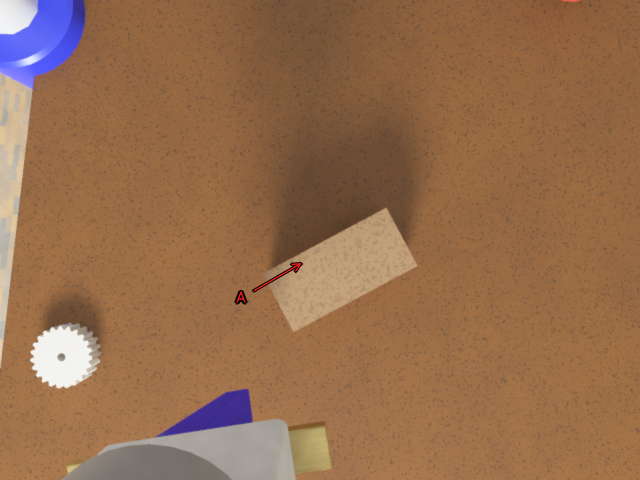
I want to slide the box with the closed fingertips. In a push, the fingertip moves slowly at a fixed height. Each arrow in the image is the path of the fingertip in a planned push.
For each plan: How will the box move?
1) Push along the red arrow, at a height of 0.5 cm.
It slides, and turns clockwise by about 15° (seen from above).
